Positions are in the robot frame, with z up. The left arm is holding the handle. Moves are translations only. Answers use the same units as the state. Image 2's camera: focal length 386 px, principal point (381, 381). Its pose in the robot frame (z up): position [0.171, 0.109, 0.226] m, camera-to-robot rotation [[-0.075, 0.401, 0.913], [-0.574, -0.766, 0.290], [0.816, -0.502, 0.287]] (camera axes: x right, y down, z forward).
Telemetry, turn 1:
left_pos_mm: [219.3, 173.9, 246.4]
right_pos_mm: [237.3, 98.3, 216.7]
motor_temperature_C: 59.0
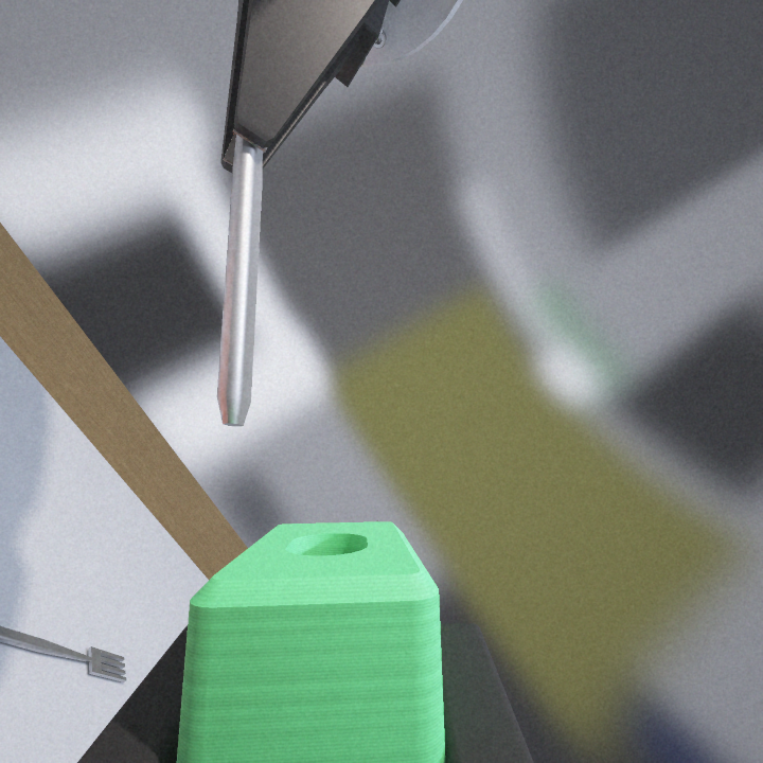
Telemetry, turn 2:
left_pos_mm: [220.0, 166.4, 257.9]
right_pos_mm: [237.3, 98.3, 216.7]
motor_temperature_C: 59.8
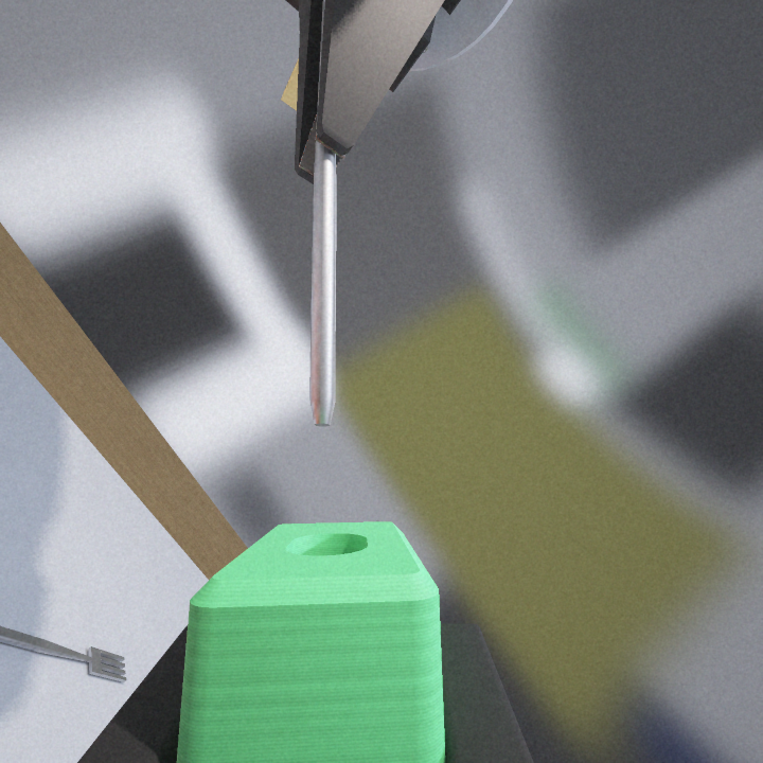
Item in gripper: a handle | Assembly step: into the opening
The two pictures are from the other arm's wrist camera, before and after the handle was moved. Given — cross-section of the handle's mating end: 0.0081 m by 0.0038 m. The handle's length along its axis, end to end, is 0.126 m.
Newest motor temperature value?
59.8 C
